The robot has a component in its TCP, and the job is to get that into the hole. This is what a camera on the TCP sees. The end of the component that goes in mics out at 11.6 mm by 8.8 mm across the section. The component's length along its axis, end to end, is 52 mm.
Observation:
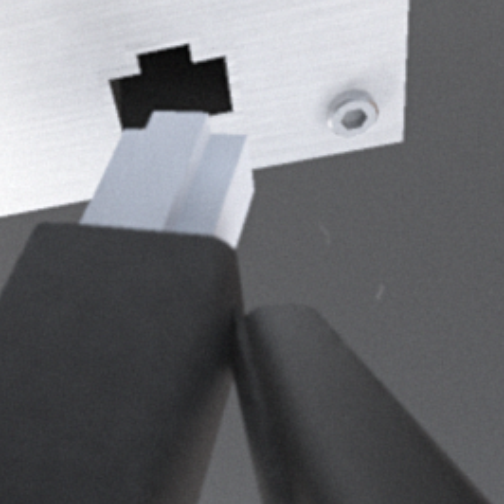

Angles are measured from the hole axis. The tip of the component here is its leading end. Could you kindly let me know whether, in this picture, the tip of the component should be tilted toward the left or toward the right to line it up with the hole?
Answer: The tip should be tilted toward the left.
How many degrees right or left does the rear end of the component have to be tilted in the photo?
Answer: 20.1° right.
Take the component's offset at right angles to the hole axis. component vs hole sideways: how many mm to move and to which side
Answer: 1 mm, left
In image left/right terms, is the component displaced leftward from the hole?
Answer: No
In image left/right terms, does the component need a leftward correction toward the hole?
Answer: Yes
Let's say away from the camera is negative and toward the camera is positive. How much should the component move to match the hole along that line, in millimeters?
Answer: -1 mm
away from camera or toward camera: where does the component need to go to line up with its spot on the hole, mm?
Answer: away from camera, 1 mm
